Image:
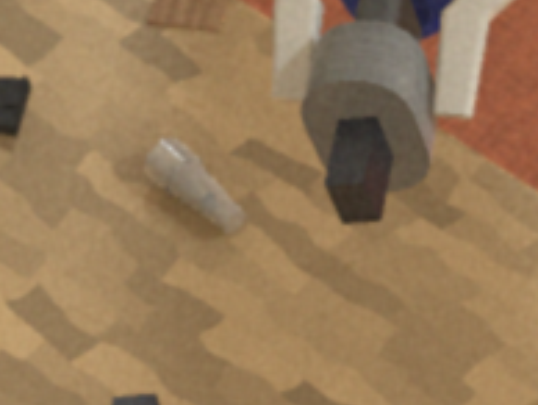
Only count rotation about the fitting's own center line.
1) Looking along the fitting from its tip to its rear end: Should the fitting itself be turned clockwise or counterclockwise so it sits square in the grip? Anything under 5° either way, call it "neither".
Clockwise
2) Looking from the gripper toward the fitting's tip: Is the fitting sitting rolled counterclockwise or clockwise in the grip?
Clockwise
